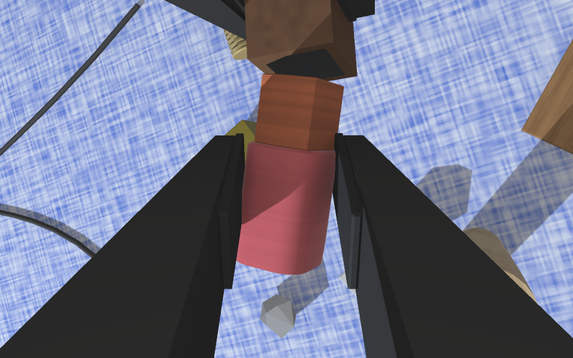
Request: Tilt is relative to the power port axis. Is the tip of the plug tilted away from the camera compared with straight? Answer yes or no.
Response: no
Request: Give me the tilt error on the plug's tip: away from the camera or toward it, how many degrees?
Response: Toward the camera, 15°
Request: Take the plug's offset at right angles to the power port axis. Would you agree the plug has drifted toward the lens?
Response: Yes
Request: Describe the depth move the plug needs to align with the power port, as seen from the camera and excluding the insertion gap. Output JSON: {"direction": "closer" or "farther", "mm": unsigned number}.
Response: {"direction": "farther", "mm": 1.1}
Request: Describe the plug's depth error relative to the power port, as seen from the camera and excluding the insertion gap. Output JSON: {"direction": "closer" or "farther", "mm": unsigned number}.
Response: {"direction": "closer", "mm": 1.1}
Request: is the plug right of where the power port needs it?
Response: no
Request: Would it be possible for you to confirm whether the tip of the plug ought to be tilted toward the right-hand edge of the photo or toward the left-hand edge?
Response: It ought to be tilted toward the left-hand edge.
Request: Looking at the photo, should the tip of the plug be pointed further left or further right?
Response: It should be pointed further left.
